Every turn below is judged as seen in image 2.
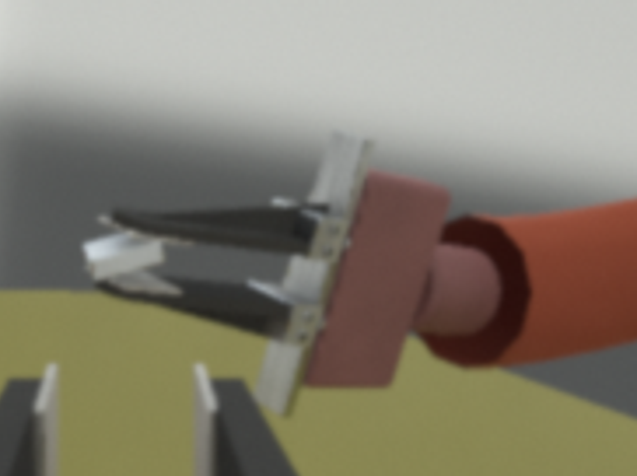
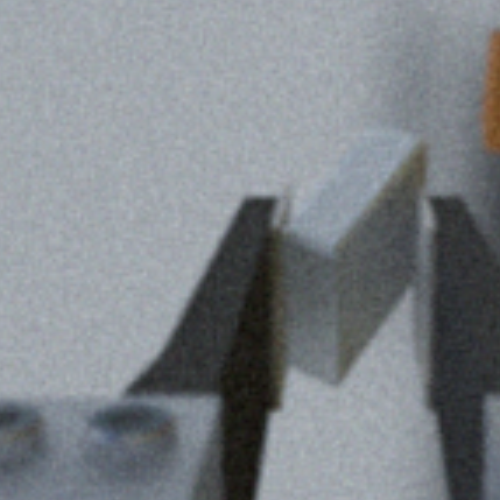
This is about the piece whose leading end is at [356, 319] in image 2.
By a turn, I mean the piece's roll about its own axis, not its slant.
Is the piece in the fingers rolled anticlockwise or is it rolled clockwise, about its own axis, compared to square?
clockwise
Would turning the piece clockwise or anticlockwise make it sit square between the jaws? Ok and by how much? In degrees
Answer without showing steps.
28.9° anticlockwise
